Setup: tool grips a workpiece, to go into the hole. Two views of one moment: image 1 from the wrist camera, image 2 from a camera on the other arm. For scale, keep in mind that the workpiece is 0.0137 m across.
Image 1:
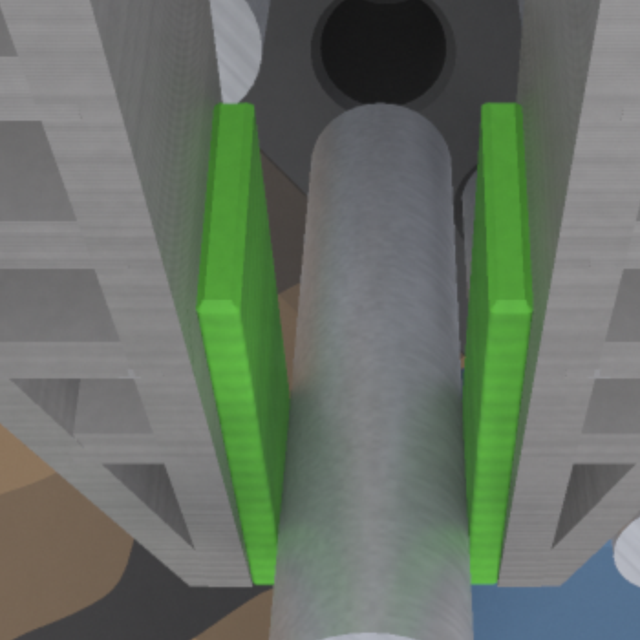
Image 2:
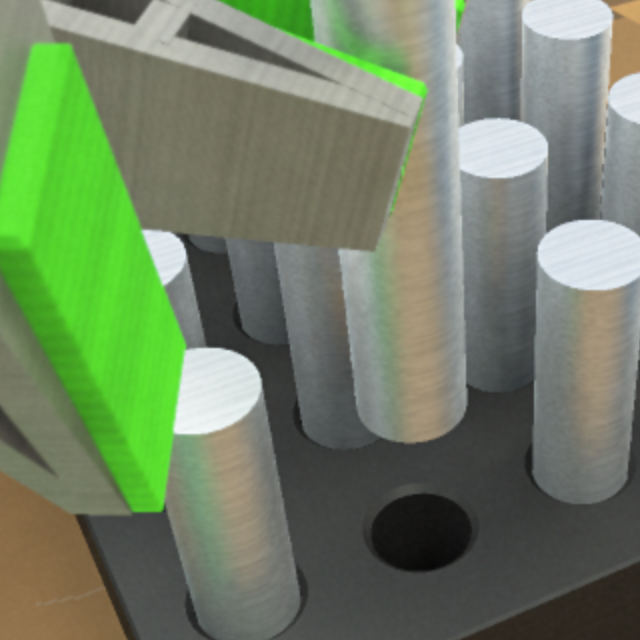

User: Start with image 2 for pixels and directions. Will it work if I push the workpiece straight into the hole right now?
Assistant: Yes. It's lined up and straight, so slide it straight in.
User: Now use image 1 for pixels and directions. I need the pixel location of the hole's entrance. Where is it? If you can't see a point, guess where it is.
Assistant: [383, 53]
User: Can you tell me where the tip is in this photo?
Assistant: [381, 168]
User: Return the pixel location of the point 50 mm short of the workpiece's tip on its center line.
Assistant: [373, 529]
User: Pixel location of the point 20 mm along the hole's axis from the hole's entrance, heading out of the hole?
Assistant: [381, 147]
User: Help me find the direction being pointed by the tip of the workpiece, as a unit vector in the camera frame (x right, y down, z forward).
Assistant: [0.00, -0.71, 0.71]
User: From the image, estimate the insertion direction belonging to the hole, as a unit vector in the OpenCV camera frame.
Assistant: [0.00, -0.71, 0.71]
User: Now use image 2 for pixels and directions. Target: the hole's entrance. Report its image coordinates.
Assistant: [420, 526]
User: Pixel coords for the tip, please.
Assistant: [412, 402]
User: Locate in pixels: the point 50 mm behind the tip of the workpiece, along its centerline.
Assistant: [386, 39]
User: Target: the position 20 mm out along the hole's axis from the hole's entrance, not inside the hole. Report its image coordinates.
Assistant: [413, 425]
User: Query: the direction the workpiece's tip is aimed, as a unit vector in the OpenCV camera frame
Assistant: [-0.01, 0.67, 0.74]
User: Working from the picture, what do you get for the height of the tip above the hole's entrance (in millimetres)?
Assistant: 24.0 mm
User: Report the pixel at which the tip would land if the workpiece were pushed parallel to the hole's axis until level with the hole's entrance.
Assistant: [420, 526]
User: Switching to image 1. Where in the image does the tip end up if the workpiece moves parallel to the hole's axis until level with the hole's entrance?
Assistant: [383, 53]
